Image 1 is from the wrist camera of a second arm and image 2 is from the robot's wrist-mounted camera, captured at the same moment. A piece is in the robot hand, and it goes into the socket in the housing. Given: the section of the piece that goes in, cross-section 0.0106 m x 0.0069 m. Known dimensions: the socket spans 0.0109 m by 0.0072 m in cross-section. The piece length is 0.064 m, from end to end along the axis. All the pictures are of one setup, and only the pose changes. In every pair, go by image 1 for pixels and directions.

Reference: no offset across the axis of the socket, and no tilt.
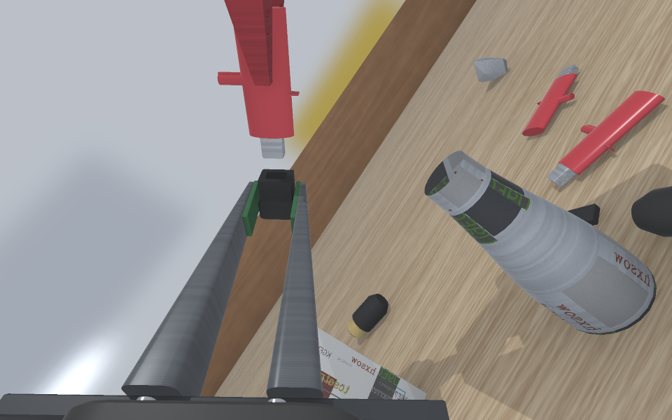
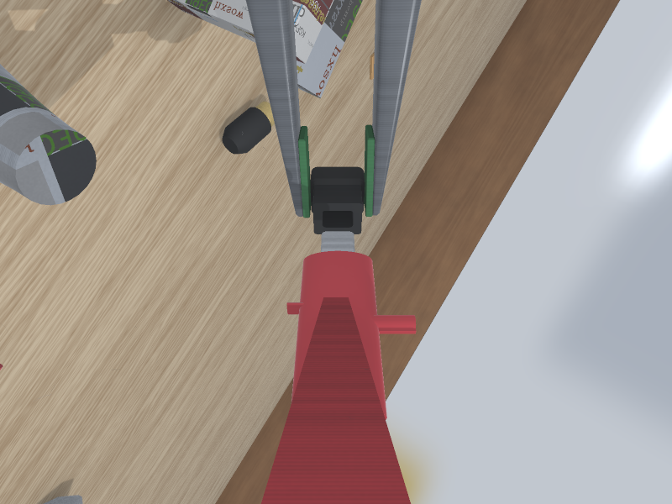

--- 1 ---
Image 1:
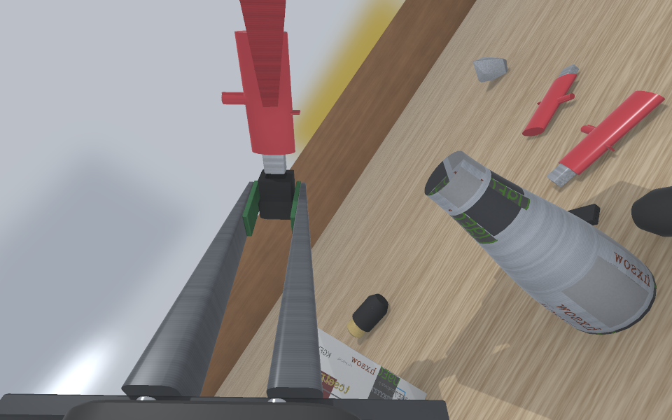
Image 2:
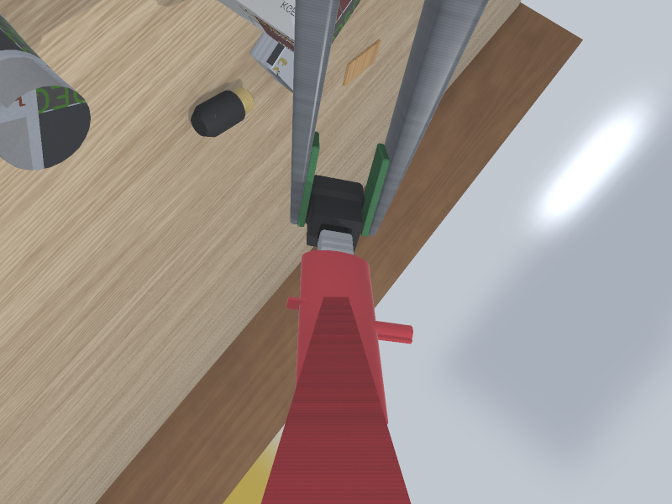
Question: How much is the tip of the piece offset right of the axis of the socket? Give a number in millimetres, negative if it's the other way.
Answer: 0.0
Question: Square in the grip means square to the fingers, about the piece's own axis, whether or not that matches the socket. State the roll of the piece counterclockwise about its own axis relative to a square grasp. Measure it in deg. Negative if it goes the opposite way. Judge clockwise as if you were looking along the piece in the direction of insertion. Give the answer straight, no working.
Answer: -13.1
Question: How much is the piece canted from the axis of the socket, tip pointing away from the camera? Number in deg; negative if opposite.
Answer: -0.2
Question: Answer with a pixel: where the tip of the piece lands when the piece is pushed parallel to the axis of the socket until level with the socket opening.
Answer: [276, 175]

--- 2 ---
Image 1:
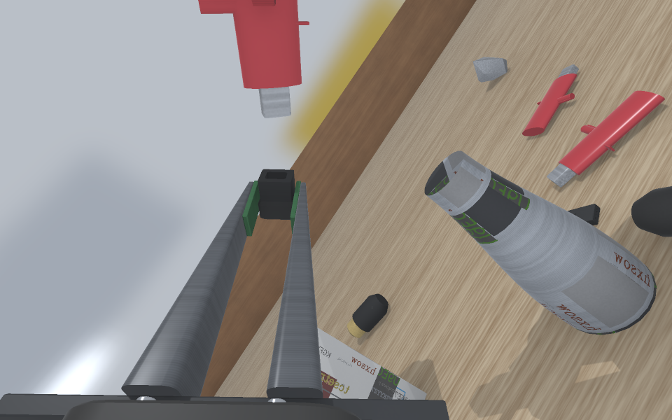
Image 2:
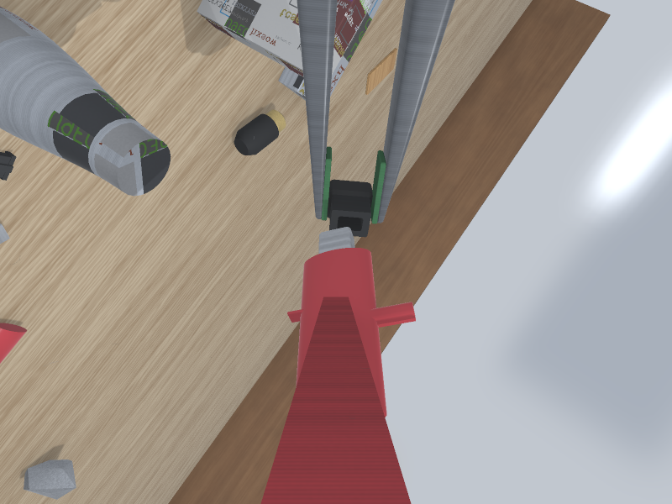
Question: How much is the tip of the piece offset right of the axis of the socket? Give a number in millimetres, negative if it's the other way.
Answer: 2.8
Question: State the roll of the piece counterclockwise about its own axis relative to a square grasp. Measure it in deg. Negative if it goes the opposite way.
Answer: 15.2
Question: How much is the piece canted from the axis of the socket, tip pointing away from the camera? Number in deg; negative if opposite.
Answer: -2.0
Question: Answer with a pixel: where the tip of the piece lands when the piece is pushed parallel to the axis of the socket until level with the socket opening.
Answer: [284, 201]

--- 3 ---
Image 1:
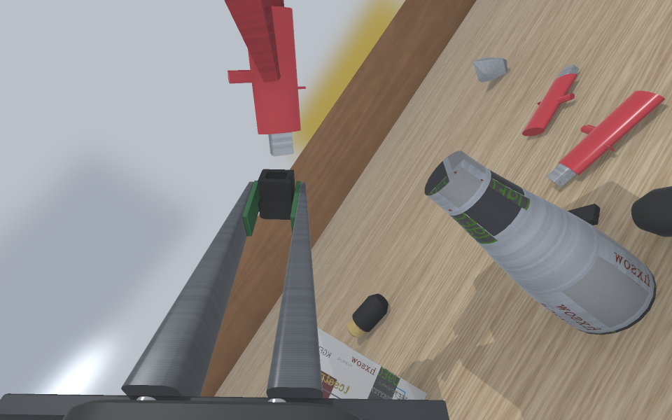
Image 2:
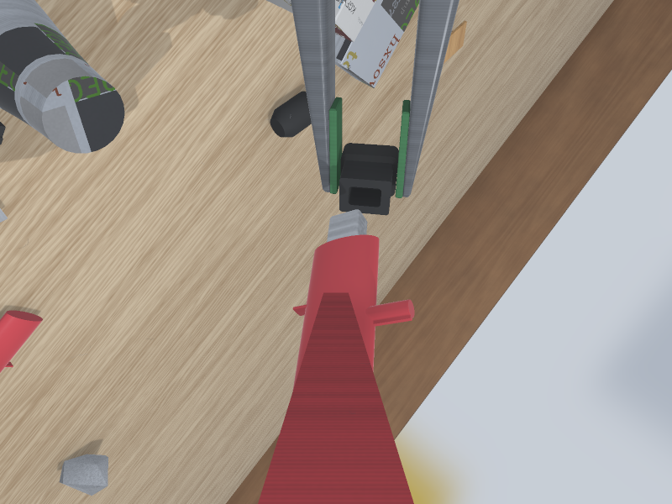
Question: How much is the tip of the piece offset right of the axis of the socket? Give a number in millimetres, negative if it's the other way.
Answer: 4.0
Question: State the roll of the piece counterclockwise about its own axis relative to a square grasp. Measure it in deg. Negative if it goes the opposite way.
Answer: 26.6
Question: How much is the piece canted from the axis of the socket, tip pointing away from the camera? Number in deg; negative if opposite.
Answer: -13.1
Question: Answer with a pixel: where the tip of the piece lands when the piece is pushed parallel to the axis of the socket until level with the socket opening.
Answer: [283, 174]

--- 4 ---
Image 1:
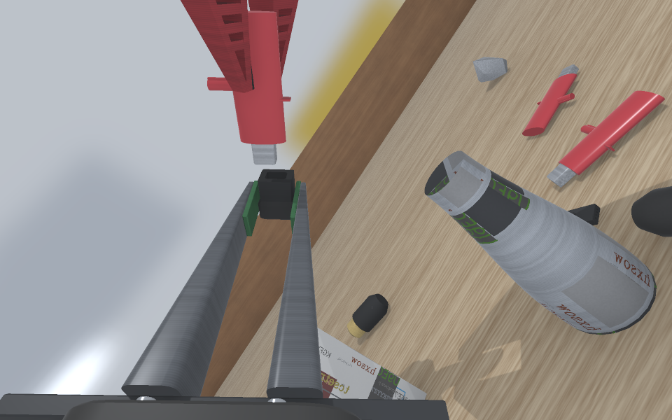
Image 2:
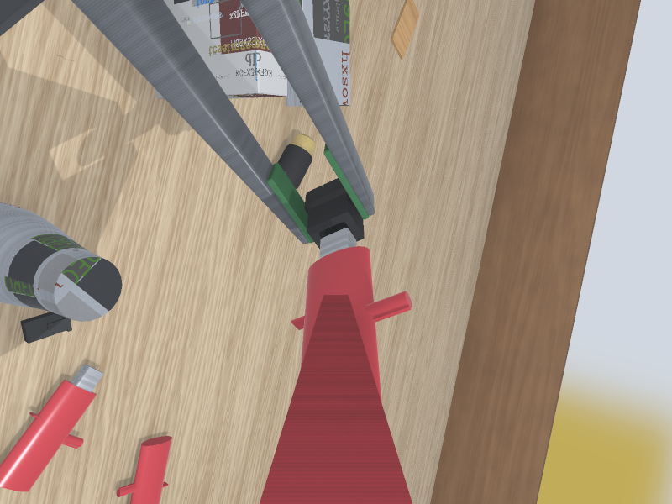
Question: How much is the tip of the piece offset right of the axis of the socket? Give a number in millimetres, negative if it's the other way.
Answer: -4.3
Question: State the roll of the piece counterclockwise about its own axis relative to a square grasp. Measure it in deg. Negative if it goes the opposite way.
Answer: 29.0
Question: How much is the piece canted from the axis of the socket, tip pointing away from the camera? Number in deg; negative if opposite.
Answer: -0.1
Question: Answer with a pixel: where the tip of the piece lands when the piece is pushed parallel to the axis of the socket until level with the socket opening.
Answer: [268, 179]
